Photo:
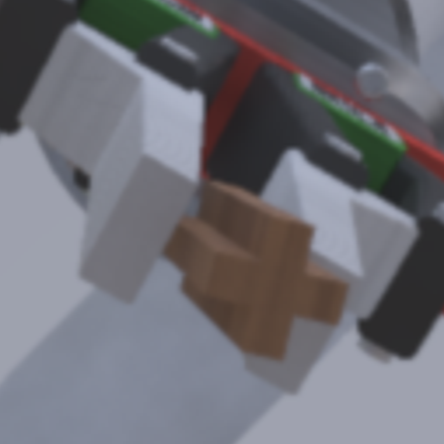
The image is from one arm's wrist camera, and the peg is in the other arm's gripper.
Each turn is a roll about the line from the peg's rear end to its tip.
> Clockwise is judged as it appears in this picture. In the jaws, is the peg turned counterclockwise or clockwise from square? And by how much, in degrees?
Counterclockwise, 16 degrees
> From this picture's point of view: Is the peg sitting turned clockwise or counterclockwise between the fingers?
Counterclockwise
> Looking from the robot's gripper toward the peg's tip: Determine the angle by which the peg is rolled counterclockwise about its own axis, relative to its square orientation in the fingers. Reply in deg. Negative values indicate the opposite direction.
-16
